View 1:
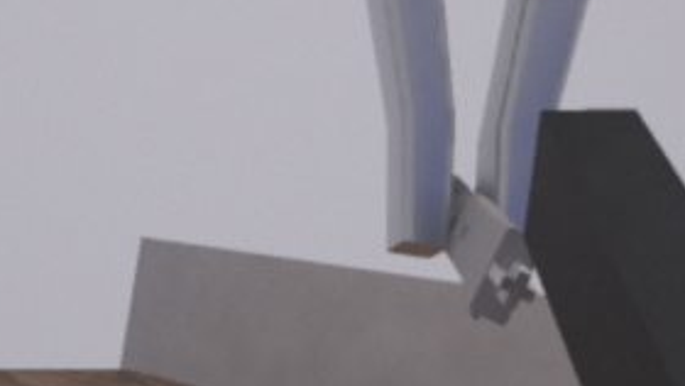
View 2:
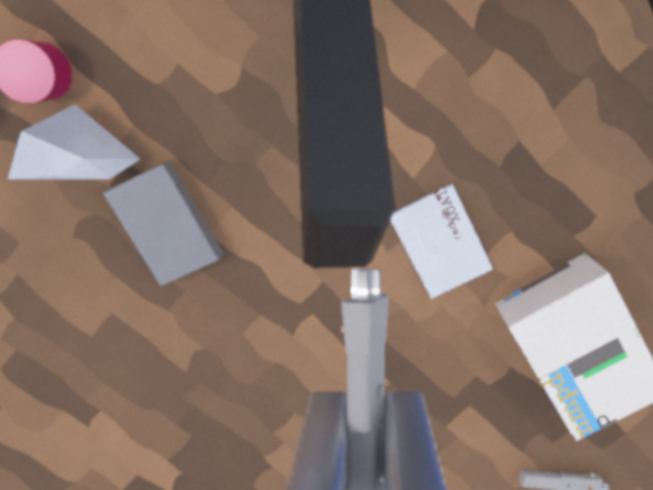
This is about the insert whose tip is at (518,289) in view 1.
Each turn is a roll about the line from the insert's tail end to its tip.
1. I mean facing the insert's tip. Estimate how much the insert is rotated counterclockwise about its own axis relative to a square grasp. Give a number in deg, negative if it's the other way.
-18
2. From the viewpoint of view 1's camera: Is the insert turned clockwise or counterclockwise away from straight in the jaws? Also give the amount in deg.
clockwise, 18°
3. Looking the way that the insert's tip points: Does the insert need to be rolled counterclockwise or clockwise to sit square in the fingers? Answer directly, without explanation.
clockwise
